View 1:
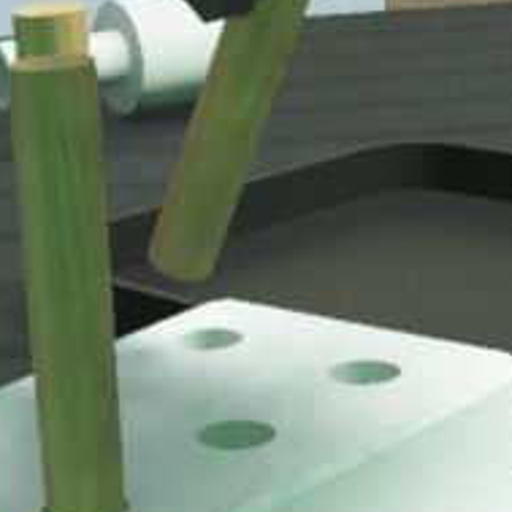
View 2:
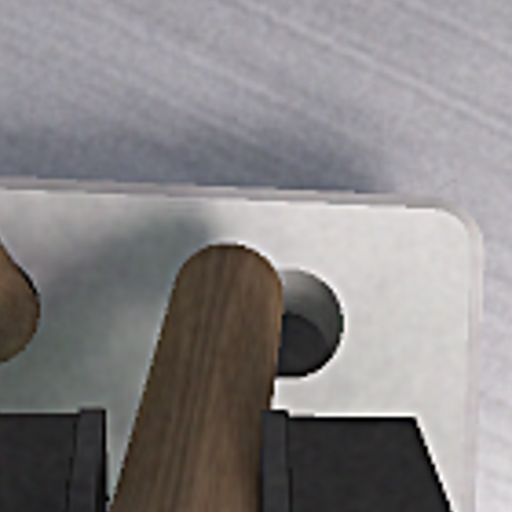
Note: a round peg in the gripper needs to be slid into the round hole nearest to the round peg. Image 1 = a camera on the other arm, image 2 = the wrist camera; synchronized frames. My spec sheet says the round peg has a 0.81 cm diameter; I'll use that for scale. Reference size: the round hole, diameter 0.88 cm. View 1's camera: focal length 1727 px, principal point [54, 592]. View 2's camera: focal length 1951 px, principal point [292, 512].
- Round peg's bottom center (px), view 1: [180, 260]
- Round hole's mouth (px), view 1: [208, 338]
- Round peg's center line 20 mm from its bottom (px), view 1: [228, 120]
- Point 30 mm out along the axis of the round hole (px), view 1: [198, 99]
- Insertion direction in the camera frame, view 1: [0.08, 0.89, 0.44]
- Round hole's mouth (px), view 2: [287, 323]
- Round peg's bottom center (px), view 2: [228, 297]
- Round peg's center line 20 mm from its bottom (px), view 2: [209, 392]
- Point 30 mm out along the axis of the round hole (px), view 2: [300, 254]
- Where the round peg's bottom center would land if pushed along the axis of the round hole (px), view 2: [229, 320]
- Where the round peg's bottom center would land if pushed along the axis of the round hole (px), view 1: [184, 348]
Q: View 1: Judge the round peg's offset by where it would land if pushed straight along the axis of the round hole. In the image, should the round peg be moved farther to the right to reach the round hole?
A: Yes
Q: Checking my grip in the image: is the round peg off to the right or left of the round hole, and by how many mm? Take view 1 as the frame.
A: Left, 3.1 mm
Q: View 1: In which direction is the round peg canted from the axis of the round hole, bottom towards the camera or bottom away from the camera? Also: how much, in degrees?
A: 20 degrees away
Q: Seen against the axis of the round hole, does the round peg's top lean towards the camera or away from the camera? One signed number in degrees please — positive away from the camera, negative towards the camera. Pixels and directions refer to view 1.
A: -20
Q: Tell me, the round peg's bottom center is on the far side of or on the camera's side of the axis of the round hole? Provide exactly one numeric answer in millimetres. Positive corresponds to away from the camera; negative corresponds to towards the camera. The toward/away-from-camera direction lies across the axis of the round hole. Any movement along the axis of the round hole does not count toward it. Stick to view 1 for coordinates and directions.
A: -3.5
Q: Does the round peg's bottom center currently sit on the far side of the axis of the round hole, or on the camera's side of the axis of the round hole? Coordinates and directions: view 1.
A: Camera's side
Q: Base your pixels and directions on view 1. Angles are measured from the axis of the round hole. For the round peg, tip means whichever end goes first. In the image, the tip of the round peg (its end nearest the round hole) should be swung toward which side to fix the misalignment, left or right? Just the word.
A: right
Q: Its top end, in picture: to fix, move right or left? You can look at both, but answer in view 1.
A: left
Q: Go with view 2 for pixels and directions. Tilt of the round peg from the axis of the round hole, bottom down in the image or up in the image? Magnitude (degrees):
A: 27 degrees up
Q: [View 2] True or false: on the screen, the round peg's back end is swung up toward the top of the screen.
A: False
